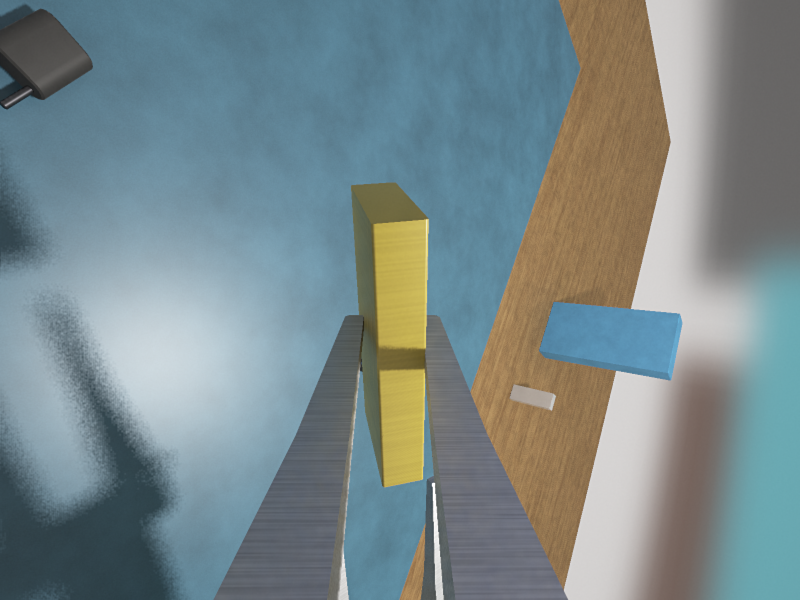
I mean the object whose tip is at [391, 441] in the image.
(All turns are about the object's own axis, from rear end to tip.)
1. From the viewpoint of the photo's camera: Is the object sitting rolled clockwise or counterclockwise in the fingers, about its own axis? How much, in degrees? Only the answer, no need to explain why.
counterclockwise, 12°
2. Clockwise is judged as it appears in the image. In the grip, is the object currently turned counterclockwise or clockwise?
counterclockwise
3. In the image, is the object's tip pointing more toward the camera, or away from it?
away
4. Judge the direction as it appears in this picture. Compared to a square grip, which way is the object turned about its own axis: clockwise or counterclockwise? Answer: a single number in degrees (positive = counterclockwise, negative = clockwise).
12
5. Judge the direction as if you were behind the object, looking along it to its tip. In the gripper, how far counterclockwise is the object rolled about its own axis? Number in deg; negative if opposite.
12
